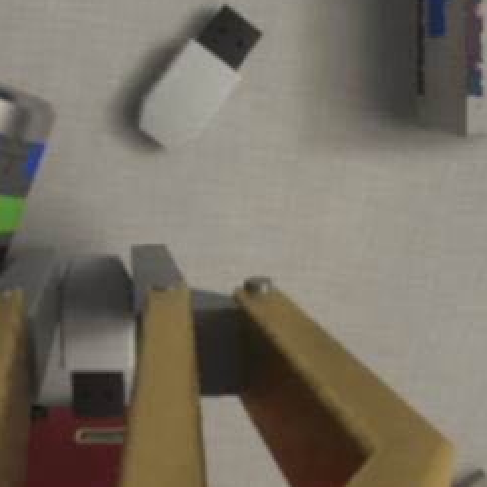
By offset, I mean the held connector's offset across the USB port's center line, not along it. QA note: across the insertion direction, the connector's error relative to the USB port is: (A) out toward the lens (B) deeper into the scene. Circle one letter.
A

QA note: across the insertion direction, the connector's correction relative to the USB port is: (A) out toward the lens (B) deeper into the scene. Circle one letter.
B

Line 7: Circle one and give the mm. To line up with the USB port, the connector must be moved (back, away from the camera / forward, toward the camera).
Back, away from the camera, 1.7 mm

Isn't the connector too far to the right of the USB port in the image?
No
